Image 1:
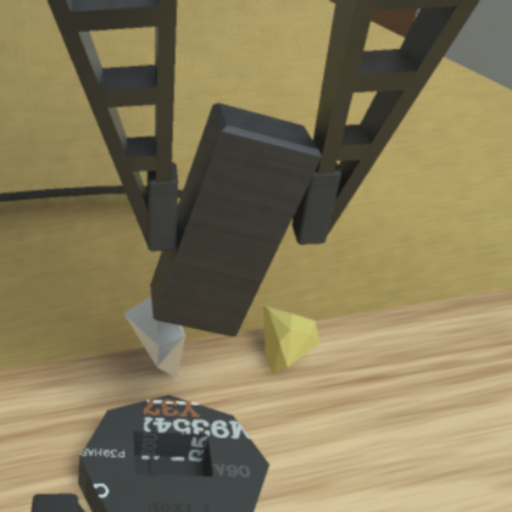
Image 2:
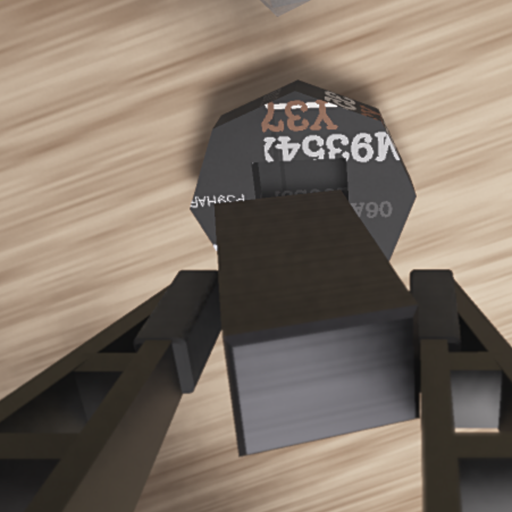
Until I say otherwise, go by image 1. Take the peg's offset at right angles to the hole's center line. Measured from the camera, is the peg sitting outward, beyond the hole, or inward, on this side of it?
Outward
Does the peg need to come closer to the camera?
Yes.
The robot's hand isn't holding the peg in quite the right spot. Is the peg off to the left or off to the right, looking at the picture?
It's off to the left.
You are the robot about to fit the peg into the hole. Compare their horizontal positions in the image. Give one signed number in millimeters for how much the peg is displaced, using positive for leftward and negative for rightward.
+2 mm
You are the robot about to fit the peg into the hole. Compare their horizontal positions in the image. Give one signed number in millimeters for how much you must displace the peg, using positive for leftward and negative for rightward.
-2 mm
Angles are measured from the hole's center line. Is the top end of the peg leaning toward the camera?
No
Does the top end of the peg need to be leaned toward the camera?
Yes
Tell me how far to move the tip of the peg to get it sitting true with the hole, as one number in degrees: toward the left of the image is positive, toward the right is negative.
-10.0°
